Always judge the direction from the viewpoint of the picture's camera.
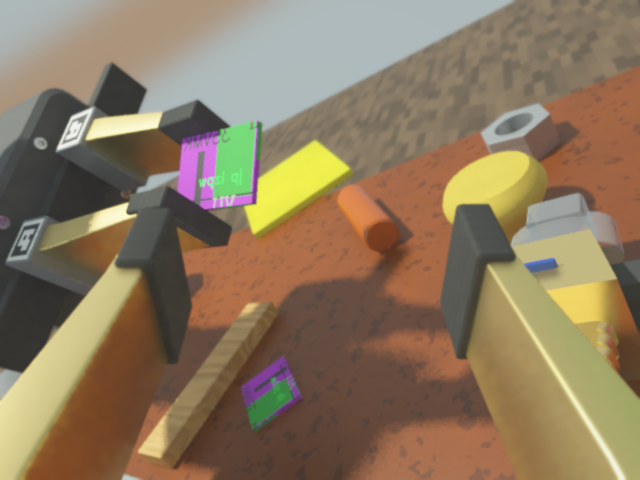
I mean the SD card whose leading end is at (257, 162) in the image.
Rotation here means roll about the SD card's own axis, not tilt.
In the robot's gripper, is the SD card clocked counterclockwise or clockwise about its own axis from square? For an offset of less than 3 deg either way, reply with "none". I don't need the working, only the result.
Counterclockwise
